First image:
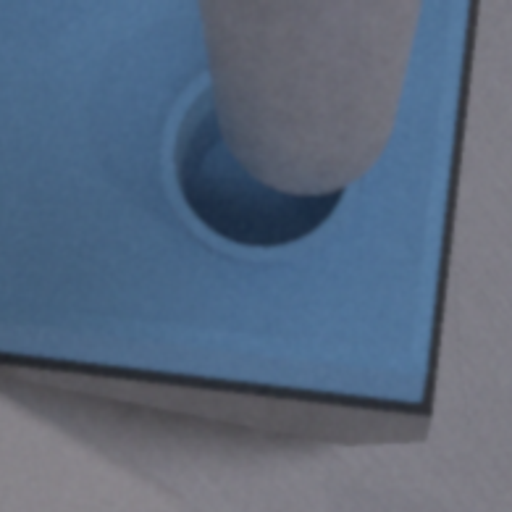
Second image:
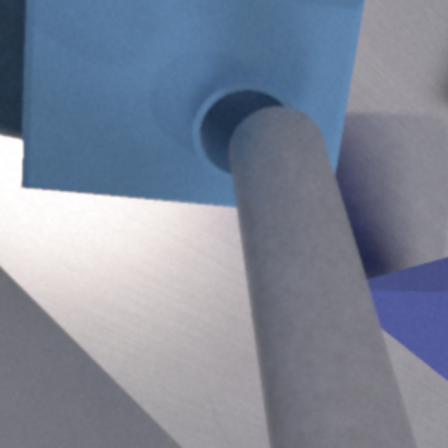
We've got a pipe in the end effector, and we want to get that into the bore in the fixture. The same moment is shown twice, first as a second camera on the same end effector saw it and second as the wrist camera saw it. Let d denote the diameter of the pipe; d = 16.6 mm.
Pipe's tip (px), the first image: (306, 102)
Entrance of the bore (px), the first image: (262, 158)
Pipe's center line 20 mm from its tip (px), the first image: (307, 46)
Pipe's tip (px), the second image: (276, 149)
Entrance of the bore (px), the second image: (247, 134)
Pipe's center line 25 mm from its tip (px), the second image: (293, 225)
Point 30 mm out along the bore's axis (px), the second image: (254, 210)
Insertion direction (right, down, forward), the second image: [-0.04, -0.45, 0.89]
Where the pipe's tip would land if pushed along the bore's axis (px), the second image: (272, 123)
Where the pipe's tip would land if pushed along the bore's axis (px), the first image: (309, 137)

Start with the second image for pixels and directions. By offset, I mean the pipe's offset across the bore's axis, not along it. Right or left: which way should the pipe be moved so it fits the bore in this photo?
left

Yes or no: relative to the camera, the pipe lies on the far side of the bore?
No

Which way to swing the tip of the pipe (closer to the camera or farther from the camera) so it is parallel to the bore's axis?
Farther

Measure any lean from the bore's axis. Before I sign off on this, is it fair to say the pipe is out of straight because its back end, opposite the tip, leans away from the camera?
Yes
